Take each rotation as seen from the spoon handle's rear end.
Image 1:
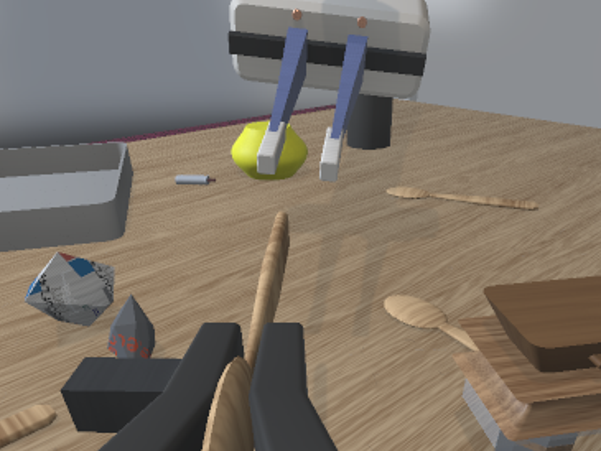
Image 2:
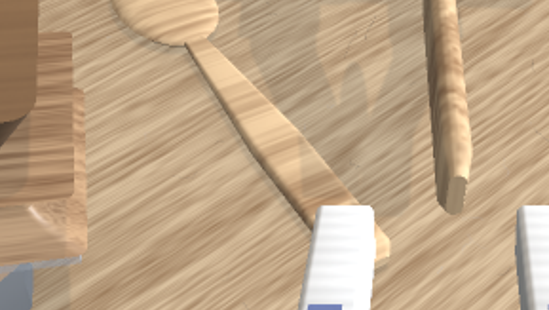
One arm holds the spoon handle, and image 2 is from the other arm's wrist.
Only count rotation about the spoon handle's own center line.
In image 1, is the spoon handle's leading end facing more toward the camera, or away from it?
away
